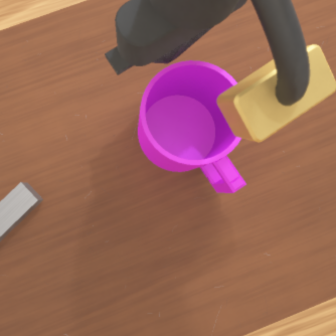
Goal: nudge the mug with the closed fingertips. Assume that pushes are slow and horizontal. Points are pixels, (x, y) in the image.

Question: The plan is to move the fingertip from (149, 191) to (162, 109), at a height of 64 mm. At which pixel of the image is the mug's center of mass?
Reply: (187, 130)

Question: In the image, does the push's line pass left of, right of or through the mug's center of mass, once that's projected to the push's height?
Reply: Left of it

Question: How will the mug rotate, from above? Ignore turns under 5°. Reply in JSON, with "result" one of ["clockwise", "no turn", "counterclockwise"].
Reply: {"result": "clockwise"}
